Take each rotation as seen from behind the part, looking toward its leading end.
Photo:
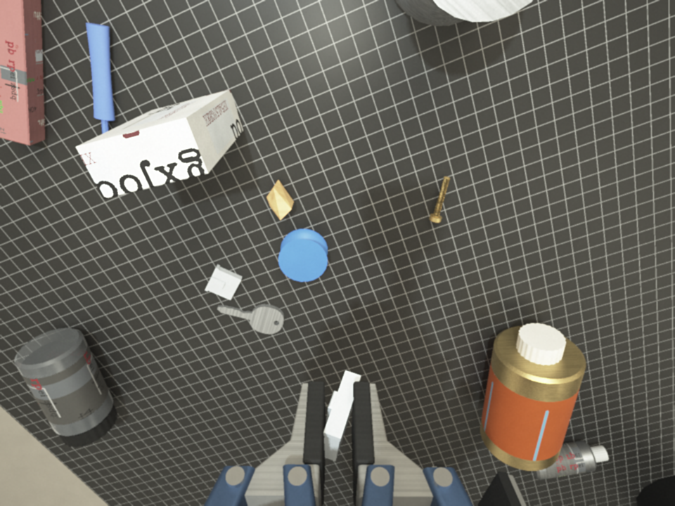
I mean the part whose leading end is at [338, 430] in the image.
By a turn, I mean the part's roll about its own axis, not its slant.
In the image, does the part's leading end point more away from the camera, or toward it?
away
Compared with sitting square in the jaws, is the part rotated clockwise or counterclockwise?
clockwise
